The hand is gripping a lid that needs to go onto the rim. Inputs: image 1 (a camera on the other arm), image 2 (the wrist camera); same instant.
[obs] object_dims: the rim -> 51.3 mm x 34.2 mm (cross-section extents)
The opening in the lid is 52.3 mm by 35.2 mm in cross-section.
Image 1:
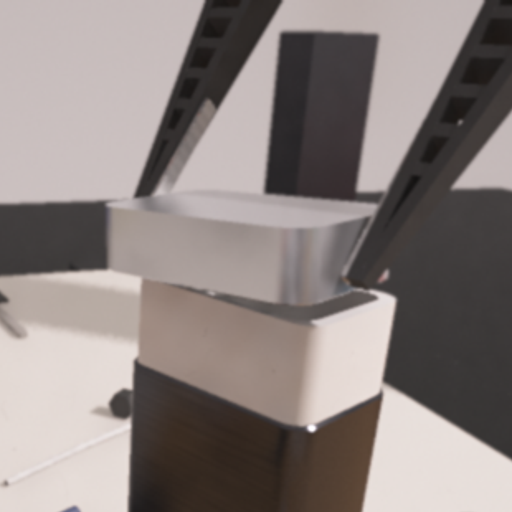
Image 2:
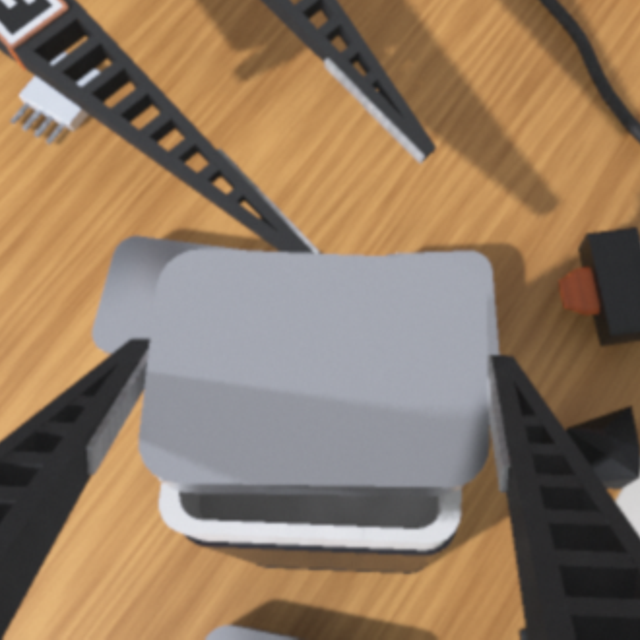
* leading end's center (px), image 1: (241, 272)
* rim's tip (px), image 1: (263, 285)
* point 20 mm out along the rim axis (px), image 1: (273, 196)
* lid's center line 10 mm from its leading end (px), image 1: (243, 226)
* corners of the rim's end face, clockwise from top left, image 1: (132, 273), (226, 252), (404, 298), (314, 330)
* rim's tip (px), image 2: (316, 434)
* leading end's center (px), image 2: (319, 382)
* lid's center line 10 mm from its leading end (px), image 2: (320, 370)
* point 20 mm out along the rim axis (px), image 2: (308, 413)
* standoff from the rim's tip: 4.4 mm
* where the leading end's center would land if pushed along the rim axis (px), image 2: (321, 387)
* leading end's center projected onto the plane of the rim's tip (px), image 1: (240, 291)
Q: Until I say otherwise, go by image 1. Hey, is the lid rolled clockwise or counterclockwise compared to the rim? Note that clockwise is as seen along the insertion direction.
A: counterclockwise
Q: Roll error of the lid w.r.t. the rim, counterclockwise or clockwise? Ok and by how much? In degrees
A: 2.0° counterclockwise
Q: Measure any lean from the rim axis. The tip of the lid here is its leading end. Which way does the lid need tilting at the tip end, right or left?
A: Left
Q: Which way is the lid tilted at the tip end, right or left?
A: Right
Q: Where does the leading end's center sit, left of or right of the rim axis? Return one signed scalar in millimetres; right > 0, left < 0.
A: -5.1
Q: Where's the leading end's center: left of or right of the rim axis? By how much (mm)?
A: 5.1 mm left
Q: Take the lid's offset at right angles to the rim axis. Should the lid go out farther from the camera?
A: Yes
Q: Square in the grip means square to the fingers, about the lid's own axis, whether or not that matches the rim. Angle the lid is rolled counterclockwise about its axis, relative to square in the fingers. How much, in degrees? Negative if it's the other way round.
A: +2.0
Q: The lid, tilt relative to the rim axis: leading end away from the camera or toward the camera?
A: toward
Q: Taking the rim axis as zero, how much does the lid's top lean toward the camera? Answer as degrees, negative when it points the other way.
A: -2.3
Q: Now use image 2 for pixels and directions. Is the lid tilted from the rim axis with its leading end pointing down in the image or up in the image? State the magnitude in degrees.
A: 0.1° up
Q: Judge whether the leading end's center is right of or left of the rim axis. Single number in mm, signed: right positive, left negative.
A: +0.5
